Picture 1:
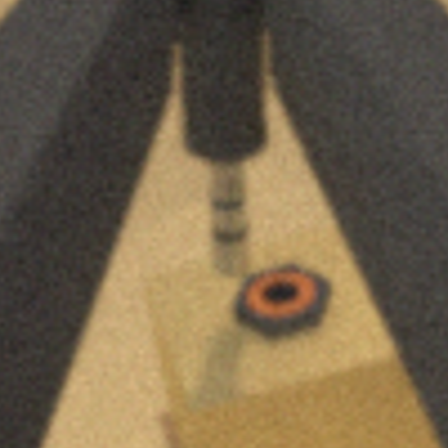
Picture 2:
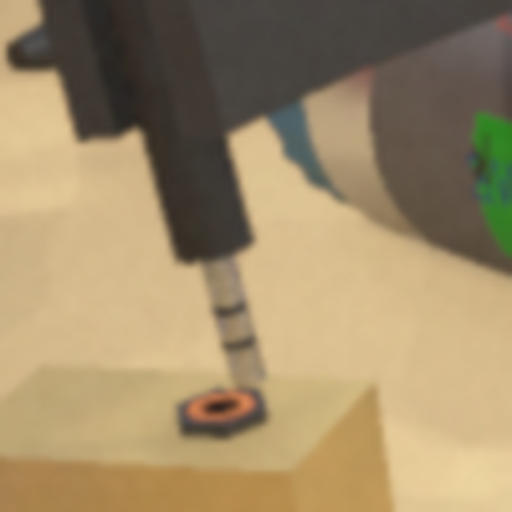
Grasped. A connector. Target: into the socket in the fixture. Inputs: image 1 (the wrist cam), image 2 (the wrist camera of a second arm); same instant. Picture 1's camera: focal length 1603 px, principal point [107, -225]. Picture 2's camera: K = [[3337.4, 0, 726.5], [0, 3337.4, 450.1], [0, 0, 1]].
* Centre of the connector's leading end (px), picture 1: [231, 271]
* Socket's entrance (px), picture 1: [281, 293]
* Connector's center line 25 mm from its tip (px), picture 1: [220, 33]
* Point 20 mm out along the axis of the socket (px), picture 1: [247, 109]
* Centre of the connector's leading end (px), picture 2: [250, 385]
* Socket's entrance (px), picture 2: [220, 406]
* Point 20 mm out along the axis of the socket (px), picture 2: [190, 215]
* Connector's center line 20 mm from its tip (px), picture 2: [198, 190]
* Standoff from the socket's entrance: 3 mm
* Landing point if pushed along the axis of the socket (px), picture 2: [254, 413]
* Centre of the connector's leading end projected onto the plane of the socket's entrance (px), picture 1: [236, 297]
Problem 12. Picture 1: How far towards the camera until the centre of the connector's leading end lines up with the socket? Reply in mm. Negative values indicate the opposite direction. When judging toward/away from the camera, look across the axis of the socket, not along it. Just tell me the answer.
1
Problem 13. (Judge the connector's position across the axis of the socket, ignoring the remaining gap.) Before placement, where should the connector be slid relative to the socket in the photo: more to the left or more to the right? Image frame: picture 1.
It should be slid more to the right.
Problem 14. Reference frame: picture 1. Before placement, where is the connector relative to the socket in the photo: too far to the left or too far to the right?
It's too far to the left.
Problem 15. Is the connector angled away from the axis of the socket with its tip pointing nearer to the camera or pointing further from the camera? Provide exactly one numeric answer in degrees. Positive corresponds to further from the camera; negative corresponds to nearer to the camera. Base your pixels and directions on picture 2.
-5
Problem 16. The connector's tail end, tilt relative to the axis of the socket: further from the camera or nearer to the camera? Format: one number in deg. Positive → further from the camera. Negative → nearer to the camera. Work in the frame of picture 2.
5
